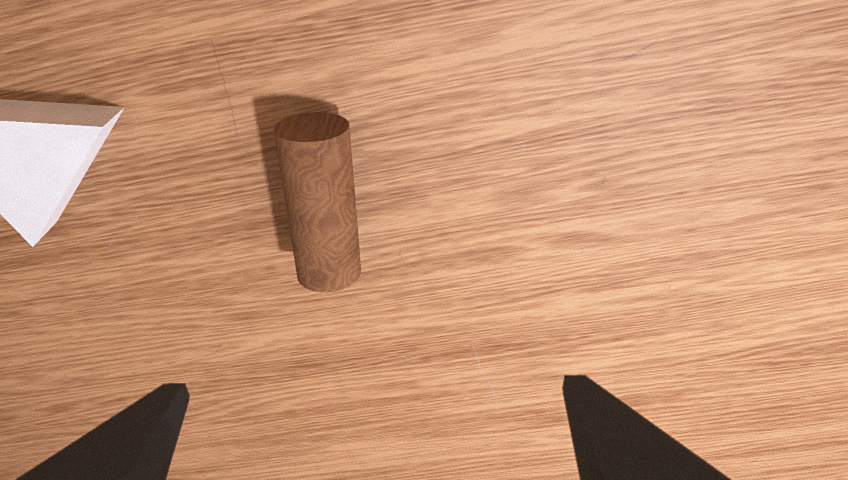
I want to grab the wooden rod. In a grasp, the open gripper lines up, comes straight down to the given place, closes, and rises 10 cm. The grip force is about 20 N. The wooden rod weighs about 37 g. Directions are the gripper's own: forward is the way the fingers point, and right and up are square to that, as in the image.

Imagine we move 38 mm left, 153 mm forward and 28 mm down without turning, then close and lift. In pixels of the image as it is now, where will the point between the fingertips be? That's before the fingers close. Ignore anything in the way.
(313, 162)

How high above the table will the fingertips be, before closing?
19 mm

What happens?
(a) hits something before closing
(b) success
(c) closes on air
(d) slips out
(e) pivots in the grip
b
